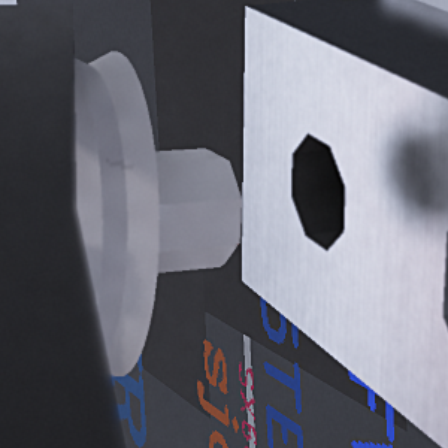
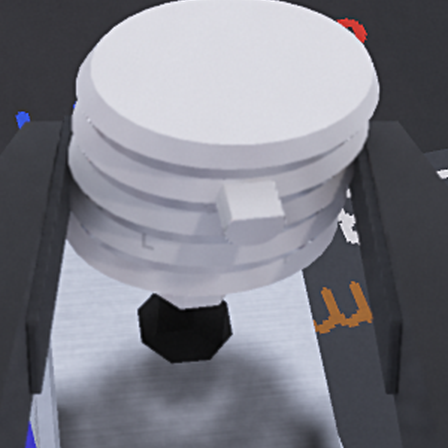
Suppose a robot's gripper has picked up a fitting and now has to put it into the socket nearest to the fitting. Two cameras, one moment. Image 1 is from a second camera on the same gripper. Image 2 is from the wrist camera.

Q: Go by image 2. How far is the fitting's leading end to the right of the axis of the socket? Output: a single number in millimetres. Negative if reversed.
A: 0
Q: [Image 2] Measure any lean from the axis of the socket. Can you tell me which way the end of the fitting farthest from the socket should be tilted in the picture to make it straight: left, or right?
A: Left
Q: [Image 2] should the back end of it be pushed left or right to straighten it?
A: left
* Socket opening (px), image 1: (317, 191)
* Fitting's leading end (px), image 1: (217, 206)
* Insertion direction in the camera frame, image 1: [0.92, -0.10, 0.37]
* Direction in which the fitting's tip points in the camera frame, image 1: [0.92, -0.03, 0.39]
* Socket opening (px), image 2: (184, 322)
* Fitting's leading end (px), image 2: (189, 270)
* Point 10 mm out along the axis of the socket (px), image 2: (189, 272)
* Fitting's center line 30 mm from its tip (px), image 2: (229, 88)
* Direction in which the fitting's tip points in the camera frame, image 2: [-0.13, 0.69, 0.71]
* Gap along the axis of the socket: 10 mm
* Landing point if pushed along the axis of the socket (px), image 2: (184, 322)
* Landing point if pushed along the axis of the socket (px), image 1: (317, 191)
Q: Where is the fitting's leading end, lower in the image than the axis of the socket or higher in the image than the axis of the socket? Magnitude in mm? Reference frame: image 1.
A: 0 mm
